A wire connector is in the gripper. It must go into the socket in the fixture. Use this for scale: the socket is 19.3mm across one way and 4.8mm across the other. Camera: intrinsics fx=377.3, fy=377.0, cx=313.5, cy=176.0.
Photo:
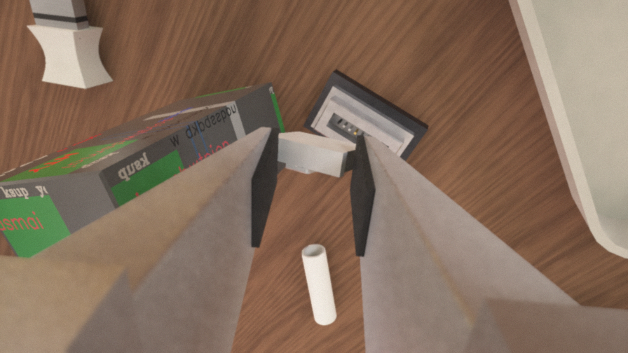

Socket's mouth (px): (357, 136)
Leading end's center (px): (331, 147)
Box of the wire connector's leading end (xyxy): [297, 131, 368, 165]
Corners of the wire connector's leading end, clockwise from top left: (299, 131), (368, 146), (365, 165), (297, 148)
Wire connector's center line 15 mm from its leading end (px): (299, 153)
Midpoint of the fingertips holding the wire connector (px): (315, 159)
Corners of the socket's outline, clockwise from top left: (333, 112), (389, 146), (380, 159), (325, 126)
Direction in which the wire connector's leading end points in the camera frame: [0.48, -0.15, 0.86]
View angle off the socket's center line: 16 degrees
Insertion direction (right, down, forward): [0.26, -0.32, 0.91]
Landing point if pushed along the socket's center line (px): (347, 128)
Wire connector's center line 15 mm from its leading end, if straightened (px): (315, 165)
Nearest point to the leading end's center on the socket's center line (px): (343, 156)

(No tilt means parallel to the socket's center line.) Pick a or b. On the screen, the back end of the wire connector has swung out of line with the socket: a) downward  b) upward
b

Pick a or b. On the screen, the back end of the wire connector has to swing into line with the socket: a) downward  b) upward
a

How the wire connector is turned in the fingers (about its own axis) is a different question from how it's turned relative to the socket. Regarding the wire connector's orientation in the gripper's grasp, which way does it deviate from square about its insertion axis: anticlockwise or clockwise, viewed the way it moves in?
Clockwise

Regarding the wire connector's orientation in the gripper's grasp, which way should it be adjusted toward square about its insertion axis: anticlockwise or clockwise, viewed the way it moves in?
Anticlockwise

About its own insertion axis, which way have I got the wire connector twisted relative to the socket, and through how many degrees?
Counterclockwise, through 23 degrees.

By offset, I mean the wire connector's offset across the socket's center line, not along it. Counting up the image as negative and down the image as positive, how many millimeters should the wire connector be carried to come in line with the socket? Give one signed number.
+2.1 mm

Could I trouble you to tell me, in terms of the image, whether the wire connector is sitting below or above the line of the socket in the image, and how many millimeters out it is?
Above, 2.1 mm
